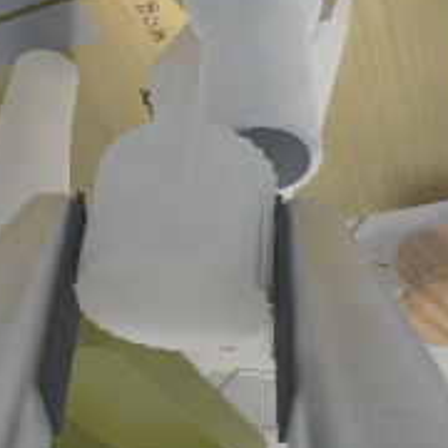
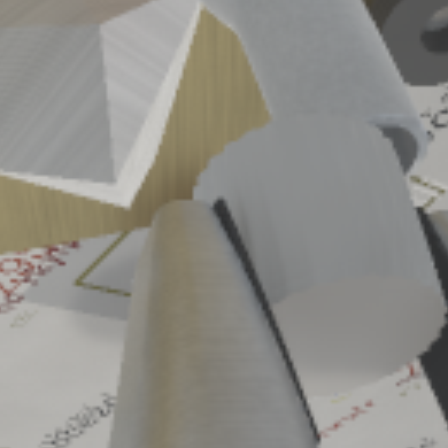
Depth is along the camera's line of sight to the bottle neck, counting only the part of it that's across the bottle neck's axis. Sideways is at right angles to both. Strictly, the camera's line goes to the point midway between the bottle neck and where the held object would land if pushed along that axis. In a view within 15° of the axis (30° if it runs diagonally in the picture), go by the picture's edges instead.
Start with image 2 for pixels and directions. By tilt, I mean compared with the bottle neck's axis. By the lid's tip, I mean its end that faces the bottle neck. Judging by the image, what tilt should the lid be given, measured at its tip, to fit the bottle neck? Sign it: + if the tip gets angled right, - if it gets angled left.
-3°

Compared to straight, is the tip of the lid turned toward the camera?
No

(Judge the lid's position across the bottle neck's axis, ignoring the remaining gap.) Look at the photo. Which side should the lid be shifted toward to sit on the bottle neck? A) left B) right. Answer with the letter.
B

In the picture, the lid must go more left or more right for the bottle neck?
More right

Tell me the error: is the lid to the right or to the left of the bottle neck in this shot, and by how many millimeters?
To the left, 6.6 millimeters
